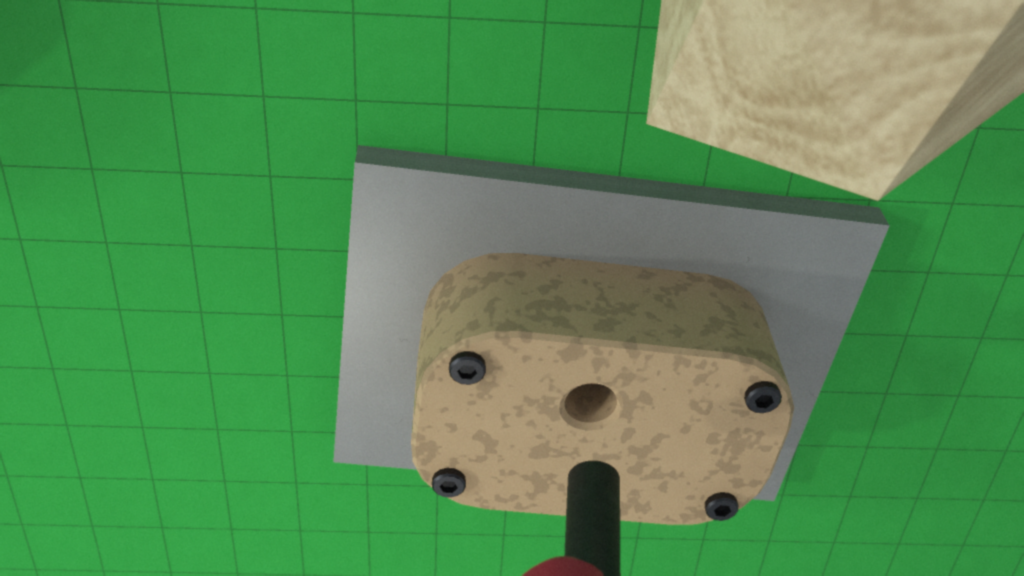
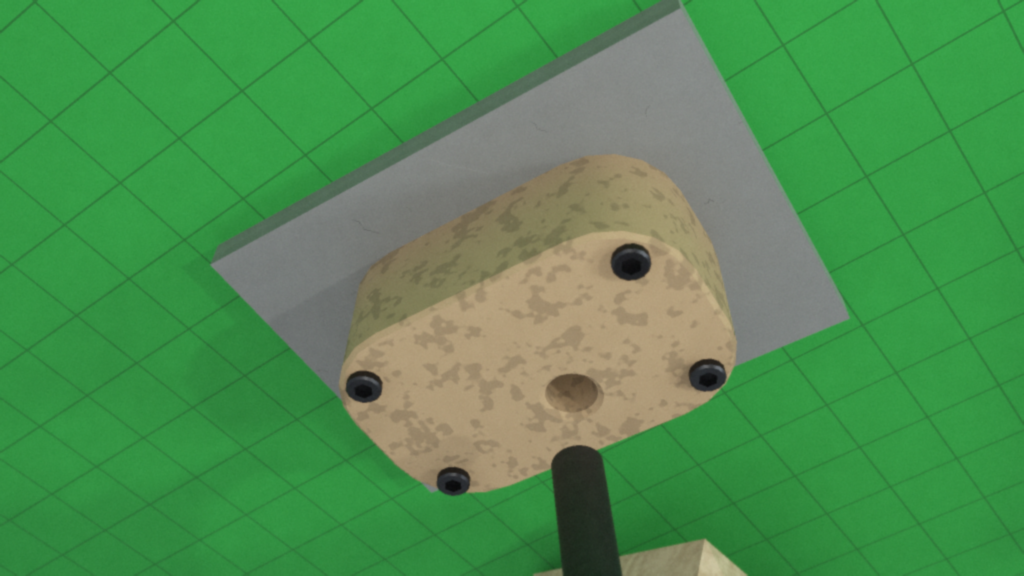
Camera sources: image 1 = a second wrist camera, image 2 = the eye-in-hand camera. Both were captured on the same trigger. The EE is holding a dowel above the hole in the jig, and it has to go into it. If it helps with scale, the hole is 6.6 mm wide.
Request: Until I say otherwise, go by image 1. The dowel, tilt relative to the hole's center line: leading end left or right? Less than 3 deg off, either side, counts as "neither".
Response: Right
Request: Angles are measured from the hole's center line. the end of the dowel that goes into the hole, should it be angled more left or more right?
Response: left
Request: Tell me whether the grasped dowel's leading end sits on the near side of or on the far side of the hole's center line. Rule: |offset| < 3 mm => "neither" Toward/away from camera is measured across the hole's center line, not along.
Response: neither
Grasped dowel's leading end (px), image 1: (593, 478)
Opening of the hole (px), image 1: (591, 406)
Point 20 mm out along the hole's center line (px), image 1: (605, 531)
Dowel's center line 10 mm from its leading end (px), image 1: (592, 547)
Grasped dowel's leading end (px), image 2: (577, 464)
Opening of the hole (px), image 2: (571, 397)
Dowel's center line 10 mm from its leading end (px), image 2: (586, 529)
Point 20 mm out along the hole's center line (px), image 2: (576, 524)
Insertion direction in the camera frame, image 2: [0.01, -0.61, 0.79]
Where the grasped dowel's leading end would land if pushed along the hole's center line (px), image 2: (574, 393)
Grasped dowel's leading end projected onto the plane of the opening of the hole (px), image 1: (585, 408)
